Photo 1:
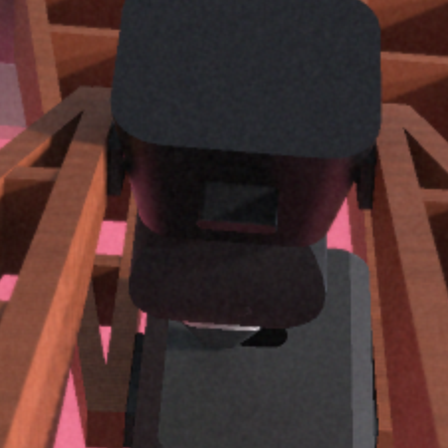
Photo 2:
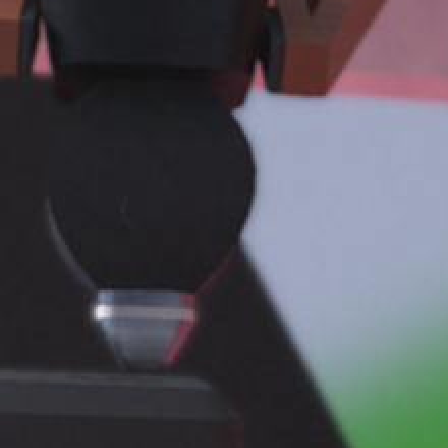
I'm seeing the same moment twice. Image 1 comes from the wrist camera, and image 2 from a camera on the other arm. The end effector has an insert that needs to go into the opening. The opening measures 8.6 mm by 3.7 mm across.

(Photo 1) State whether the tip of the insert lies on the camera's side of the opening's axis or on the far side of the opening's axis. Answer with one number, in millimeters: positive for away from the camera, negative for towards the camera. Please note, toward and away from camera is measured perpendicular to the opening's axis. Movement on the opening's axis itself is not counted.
-2.3

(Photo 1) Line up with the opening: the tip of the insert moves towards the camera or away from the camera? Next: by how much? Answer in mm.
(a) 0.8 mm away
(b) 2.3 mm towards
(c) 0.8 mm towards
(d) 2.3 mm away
d

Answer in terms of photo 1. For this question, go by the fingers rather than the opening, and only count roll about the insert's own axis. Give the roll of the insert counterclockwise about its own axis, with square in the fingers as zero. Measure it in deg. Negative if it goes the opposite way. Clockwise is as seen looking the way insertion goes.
0

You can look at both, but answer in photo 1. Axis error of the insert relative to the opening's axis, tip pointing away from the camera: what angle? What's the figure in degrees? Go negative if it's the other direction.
8

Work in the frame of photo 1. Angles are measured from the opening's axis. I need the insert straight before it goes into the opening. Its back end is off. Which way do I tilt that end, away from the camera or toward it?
Away from the camera.
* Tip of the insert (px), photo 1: (219,341)
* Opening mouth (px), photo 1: (244,332)
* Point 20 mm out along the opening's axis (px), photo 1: (260,176)
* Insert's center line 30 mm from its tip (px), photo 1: (242,129)
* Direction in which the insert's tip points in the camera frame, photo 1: [-0.10, 0.69, 0.71]
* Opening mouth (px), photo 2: (115,379)
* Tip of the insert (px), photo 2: (143,370)
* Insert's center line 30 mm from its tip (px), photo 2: (153,18)
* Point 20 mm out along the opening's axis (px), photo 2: (124,135)
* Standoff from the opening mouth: 0.8 mm
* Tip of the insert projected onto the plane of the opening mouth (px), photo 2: (143,379)
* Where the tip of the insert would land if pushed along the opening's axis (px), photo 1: (219,347)

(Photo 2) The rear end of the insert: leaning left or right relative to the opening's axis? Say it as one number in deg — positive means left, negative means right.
0

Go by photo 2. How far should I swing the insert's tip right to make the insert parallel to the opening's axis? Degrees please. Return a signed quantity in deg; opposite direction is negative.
0

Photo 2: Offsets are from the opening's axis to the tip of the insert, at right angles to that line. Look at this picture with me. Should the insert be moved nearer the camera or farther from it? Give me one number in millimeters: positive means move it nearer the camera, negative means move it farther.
+2.2 mm

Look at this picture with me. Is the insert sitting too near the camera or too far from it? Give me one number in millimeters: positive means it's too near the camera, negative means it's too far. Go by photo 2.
-2.2 mm
